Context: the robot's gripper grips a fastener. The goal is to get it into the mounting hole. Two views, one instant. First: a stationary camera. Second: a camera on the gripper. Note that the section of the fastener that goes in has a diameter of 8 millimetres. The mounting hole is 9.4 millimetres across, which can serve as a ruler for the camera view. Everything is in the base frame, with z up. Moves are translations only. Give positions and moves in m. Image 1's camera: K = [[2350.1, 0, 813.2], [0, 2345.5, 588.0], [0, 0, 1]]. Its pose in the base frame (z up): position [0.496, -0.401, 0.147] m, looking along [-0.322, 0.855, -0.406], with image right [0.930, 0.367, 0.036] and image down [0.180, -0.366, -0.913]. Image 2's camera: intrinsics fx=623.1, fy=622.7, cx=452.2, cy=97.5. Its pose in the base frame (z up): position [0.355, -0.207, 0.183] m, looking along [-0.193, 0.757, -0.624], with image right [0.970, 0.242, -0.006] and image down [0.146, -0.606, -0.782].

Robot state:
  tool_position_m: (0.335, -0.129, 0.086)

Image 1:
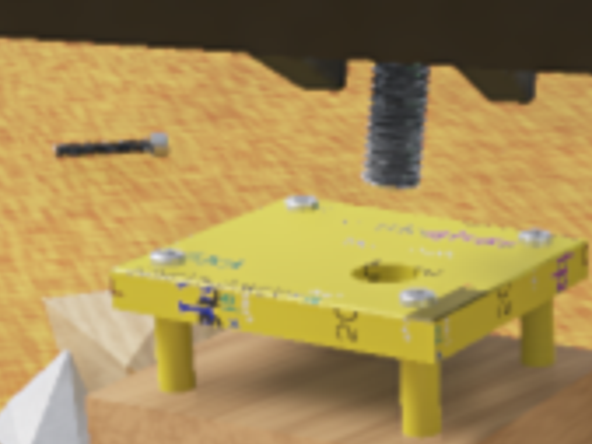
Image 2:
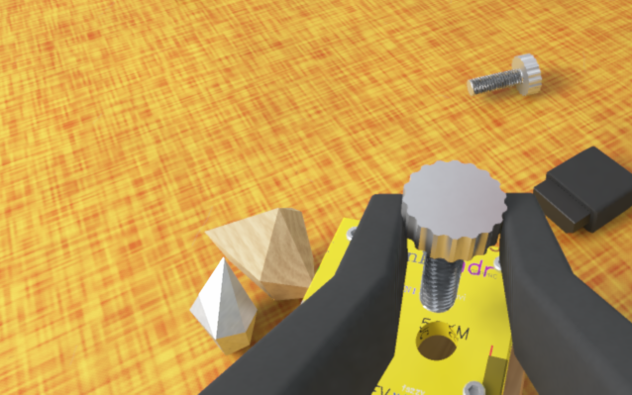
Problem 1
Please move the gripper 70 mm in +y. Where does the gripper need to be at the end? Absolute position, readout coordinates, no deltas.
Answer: (0.335, -0.059, 0.086)
